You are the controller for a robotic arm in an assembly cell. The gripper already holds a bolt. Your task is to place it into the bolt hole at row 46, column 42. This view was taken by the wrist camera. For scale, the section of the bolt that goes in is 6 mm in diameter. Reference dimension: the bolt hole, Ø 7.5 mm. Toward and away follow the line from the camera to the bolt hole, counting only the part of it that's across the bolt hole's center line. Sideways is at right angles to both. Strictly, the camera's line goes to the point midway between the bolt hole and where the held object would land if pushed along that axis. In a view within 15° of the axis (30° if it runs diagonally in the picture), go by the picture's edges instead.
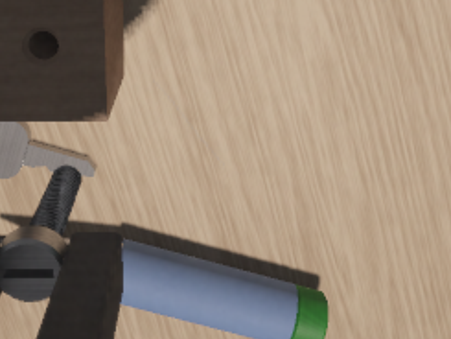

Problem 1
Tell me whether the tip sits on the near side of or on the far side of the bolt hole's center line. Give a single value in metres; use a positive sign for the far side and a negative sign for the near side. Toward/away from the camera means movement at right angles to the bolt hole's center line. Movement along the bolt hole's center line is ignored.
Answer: +0.0051
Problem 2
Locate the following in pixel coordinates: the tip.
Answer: (67, 178)
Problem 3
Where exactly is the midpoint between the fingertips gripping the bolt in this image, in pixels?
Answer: (37, 262)
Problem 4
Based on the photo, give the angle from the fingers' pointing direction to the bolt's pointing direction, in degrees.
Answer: 1°
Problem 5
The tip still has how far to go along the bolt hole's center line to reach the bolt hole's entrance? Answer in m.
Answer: 0.0376 m
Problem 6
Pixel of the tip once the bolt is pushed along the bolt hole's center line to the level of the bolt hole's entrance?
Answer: (99, 100)
